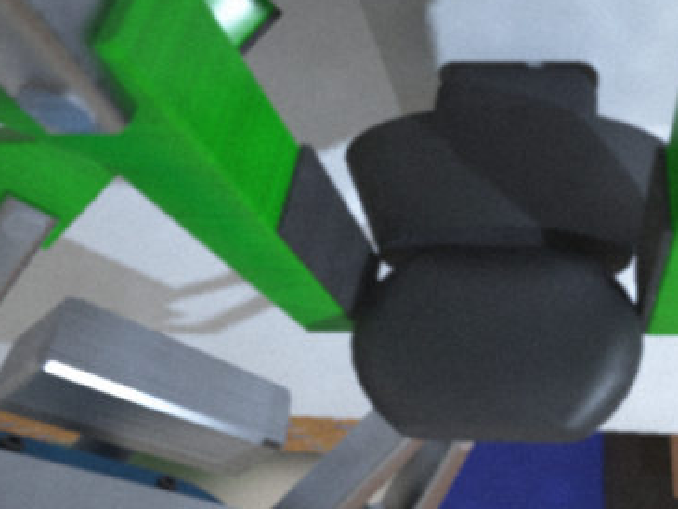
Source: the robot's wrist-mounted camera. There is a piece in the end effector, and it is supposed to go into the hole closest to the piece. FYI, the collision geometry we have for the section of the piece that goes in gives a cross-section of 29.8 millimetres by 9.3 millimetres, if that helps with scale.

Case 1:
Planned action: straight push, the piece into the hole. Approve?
Yes. It's lined up and straight, so push it straight in.

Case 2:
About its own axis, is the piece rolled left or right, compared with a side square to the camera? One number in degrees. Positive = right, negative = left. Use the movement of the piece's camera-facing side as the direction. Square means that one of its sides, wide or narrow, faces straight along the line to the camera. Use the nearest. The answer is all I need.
-8
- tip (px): (519, 81)
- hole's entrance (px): (519, 81)
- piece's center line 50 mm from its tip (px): (500, 325)
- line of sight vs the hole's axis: 44 degrees
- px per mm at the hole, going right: 5.3
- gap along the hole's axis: 0 mm
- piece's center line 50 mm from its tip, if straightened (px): (500, 325)
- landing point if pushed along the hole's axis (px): (519, 81)
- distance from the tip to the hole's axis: 0 mm
